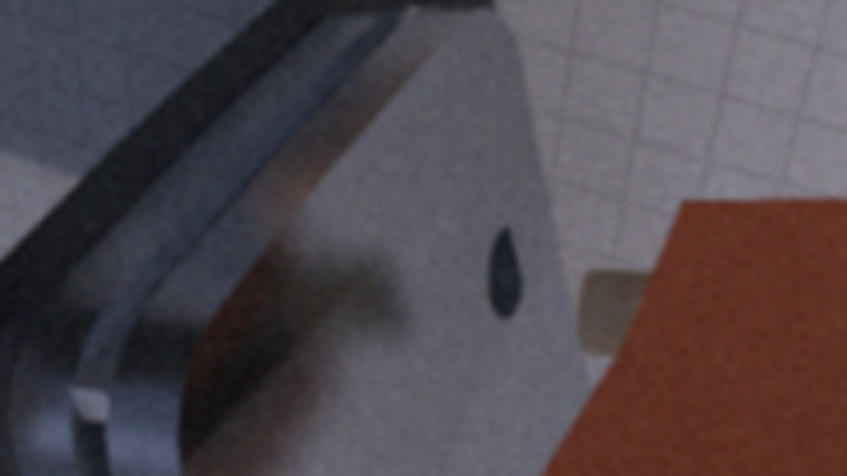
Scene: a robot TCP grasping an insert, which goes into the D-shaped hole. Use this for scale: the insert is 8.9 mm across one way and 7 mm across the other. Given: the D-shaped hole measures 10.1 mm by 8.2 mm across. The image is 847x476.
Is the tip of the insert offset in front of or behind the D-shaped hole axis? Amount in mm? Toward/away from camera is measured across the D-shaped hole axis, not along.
4.4 mm in front

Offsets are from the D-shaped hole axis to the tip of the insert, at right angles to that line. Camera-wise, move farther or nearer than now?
Farther

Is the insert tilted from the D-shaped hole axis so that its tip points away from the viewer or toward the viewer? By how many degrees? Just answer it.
0°

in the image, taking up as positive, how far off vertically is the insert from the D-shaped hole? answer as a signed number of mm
-3.6 mm

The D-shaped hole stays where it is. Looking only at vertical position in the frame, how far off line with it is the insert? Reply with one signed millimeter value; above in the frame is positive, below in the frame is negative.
-3.6 mm

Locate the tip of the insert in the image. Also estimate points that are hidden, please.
[592, 312]

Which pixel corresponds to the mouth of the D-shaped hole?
[507, 273]

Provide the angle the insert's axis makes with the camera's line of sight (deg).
70

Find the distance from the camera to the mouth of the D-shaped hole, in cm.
14.2 cm

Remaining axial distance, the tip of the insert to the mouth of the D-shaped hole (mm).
11.8 mm

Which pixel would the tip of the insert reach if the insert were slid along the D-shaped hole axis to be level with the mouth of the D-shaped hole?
[488, 306]
